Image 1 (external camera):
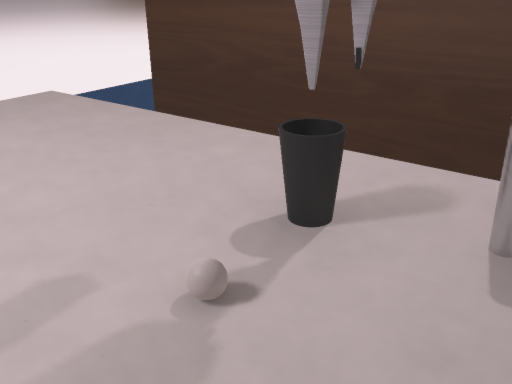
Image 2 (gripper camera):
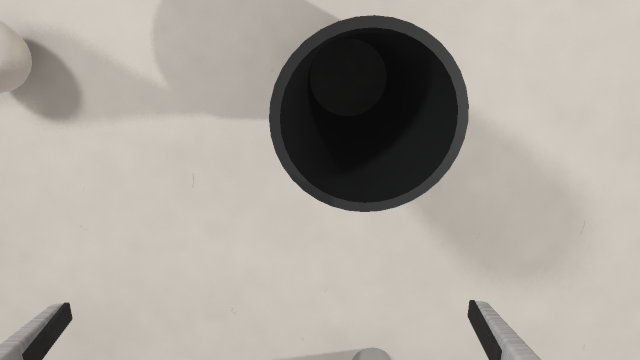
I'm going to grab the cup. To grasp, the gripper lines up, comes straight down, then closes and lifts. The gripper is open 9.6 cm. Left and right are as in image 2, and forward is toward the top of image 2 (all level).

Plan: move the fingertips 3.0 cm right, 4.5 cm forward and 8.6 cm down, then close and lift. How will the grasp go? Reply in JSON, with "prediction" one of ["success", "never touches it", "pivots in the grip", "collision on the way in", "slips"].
{"prediction": "success"}
